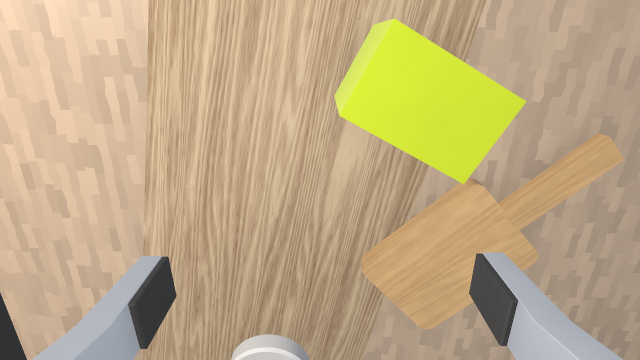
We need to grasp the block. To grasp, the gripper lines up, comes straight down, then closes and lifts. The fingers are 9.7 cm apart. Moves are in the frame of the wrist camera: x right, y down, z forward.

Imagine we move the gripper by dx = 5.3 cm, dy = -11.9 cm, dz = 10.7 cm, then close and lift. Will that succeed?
No

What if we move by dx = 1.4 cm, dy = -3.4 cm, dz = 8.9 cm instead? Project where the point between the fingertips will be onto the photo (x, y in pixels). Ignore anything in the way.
[345, 175]

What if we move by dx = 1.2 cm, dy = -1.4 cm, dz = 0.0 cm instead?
[359, 230]
